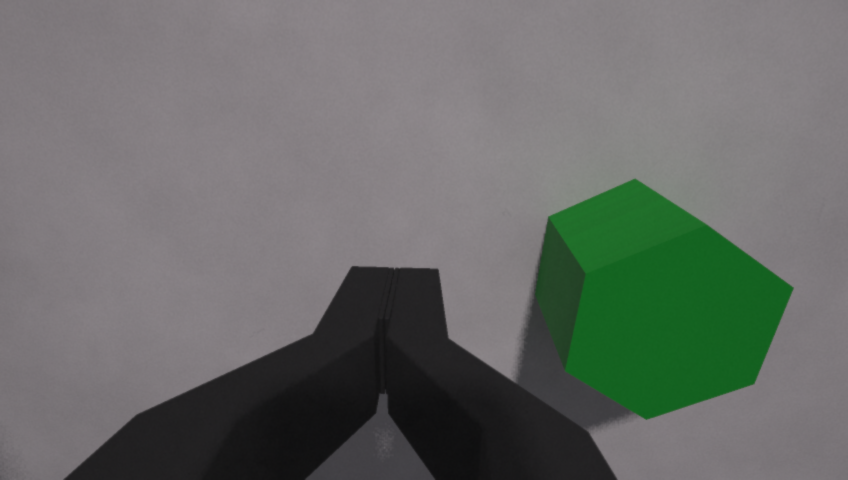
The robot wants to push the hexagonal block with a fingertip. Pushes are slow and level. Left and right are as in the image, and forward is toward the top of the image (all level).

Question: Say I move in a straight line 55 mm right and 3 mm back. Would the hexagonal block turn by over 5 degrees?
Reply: No.

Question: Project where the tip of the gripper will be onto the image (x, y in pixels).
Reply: (610, 317)

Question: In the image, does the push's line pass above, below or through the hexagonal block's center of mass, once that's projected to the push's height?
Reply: Through it

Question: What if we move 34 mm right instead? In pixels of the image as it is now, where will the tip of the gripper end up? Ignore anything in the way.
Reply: (531, 303)
